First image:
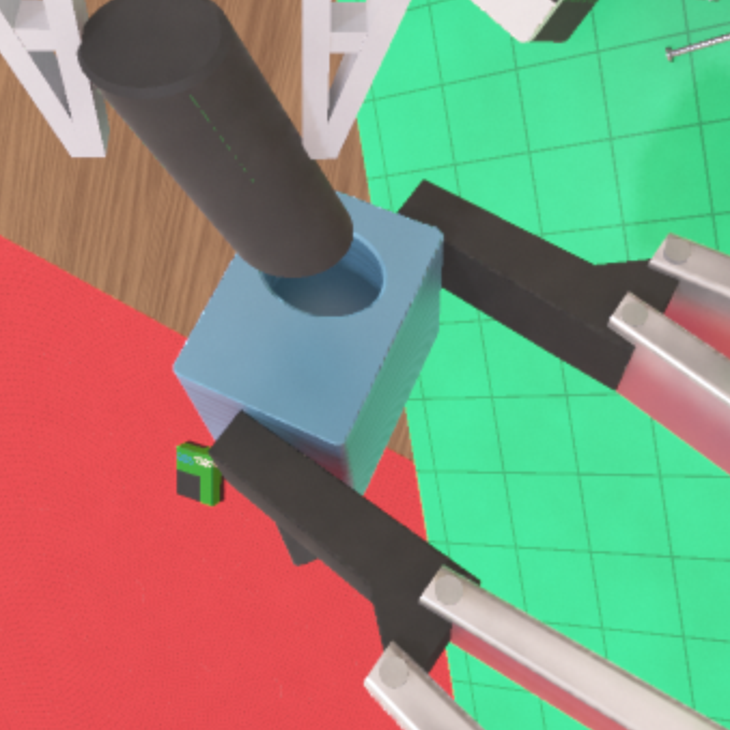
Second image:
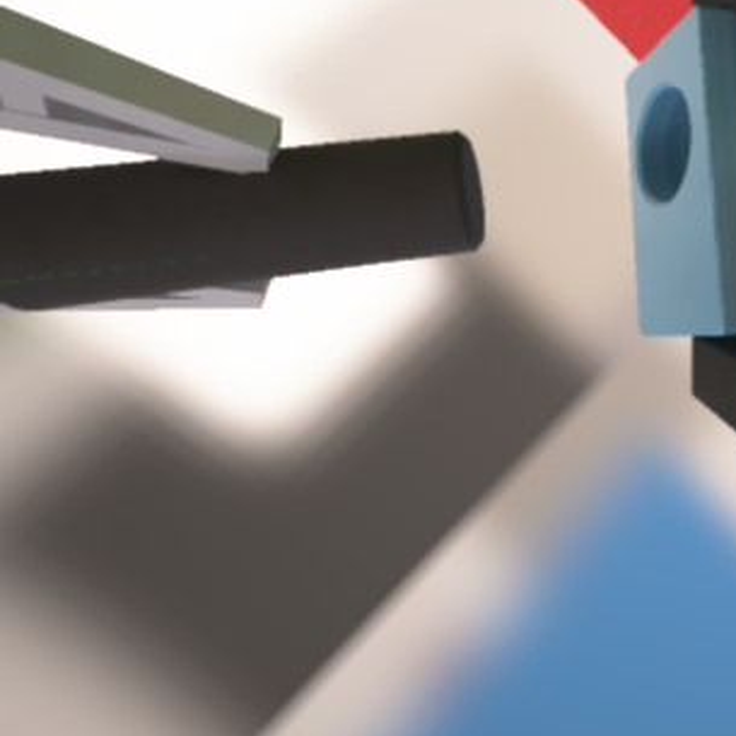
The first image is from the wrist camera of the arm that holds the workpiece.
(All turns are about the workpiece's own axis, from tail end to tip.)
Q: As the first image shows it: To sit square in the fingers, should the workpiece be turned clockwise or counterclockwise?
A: Counterclockwise
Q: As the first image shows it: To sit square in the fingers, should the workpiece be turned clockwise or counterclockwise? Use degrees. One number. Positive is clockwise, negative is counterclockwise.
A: -28
